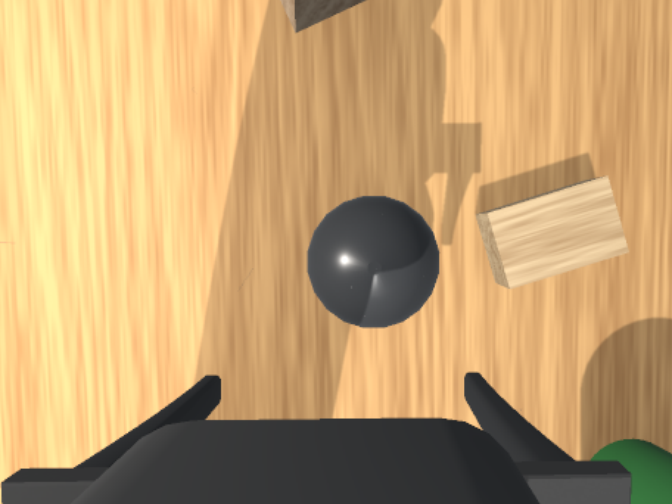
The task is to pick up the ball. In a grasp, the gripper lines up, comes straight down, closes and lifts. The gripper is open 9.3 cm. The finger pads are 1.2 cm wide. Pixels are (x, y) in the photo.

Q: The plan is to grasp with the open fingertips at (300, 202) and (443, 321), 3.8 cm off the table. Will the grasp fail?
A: No
